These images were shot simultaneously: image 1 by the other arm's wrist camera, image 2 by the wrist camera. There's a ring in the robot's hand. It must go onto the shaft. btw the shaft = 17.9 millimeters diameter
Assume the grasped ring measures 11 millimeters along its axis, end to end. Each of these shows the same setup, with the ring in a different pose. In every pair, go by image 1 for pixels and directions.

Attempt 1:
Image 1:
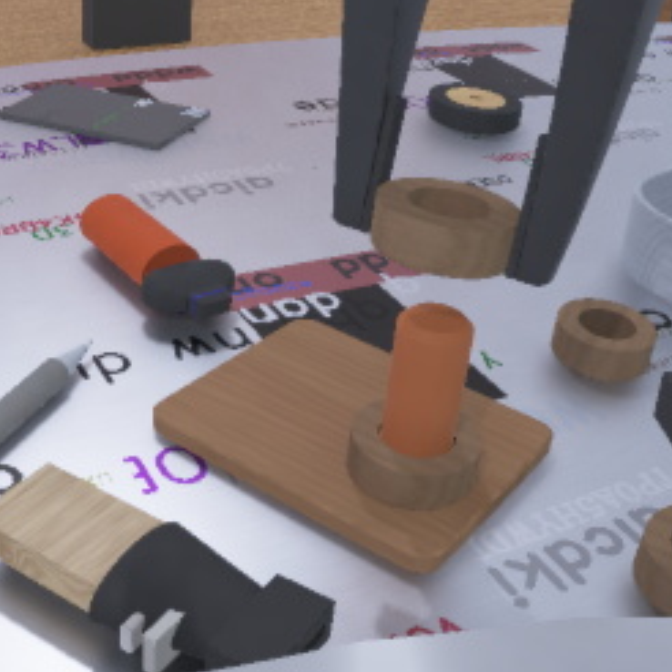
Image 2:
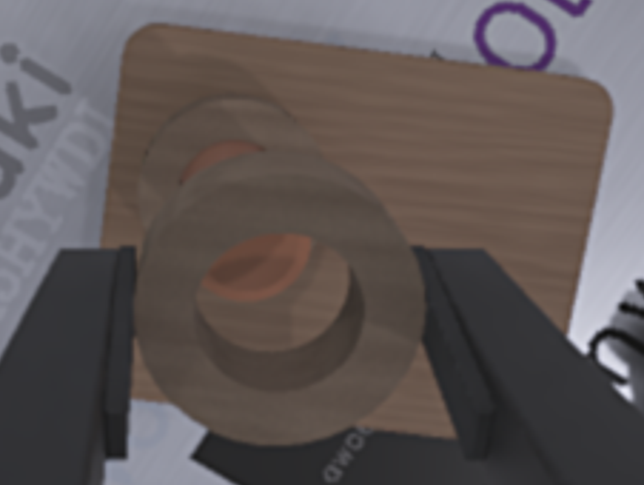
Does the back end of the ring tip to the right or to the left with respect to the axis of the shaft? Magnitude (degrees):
Right, 1.8 degrees
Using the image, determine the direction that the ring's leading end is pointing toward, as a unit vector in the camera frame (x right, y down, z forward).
[-0.09, 0.90, 0.43]

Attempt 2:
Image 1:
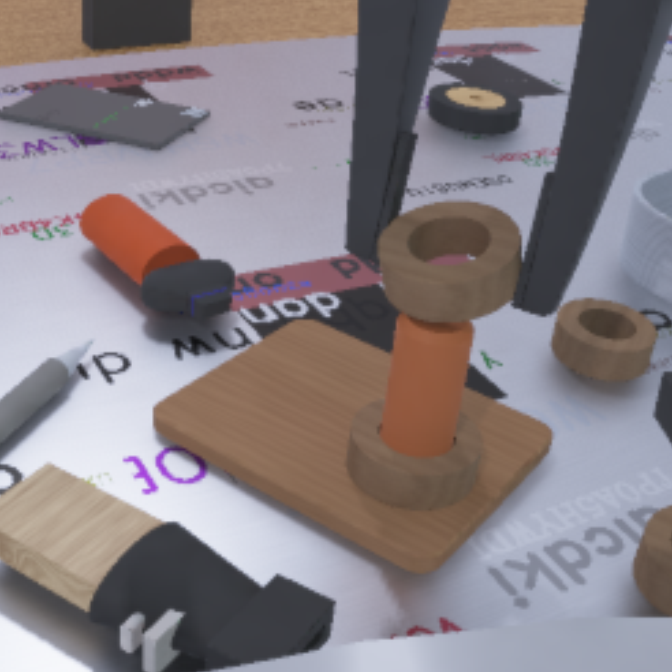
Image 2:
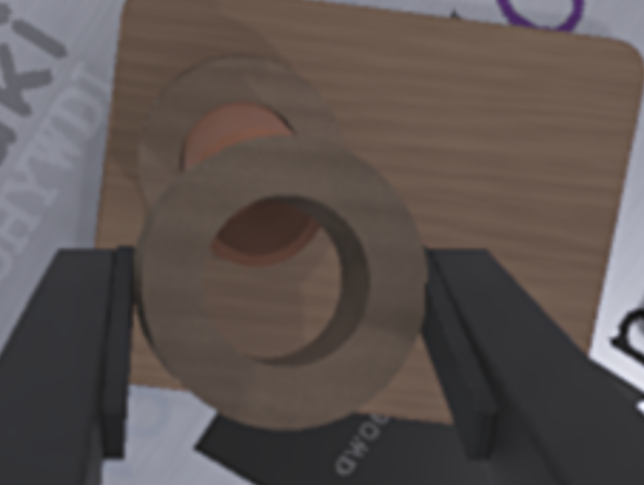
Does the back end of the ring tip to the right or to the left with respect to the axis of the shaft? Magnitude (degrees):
Left, 11.9 degrees
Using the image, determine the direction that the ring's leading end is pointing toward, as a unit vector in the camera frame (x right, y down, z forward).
[0.21, 0.78, 0.59]

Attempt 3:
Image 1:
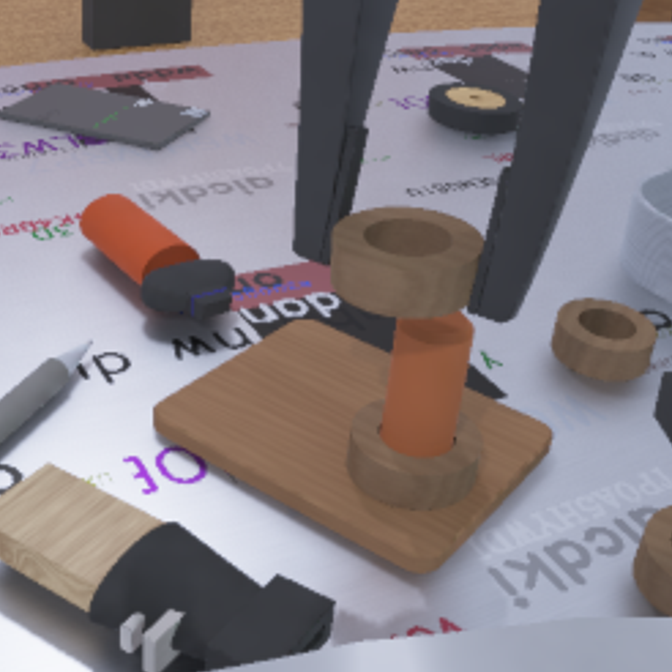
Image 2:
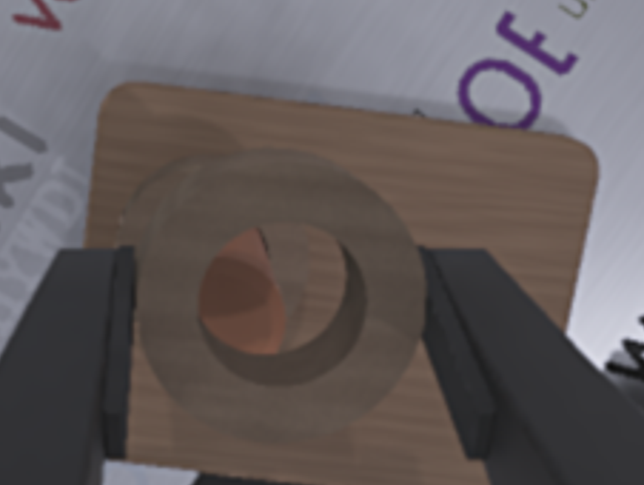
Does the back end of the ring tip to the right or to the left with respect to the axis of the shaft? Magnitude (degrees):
Left, 3.3 degrees
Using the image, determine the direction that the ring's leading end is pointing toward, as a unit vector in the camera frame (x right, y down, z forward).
[0.01, 0.88, 0.48]

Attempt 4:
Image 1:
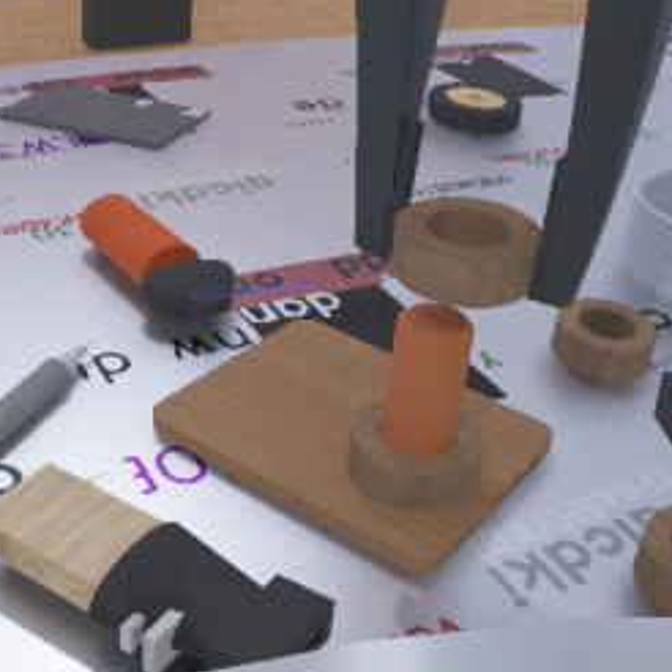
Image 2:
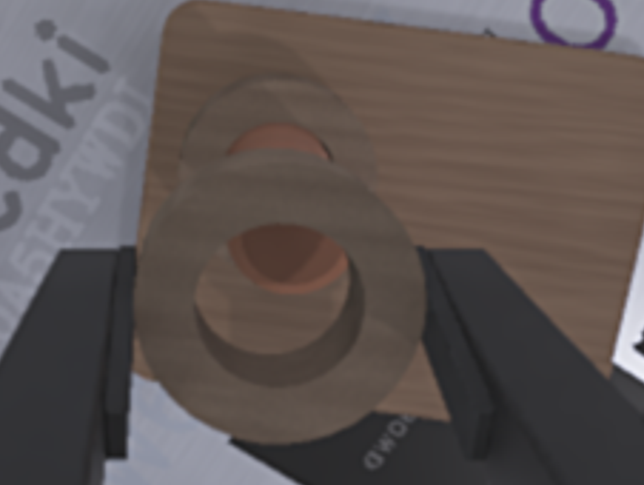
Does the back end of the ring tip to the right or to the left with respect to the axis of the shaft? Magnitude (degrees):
Left, 2.4 degrees
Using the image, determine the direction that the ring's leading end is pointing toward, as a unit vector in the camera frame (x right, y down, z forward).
[0.01, 0.86, 0.51]
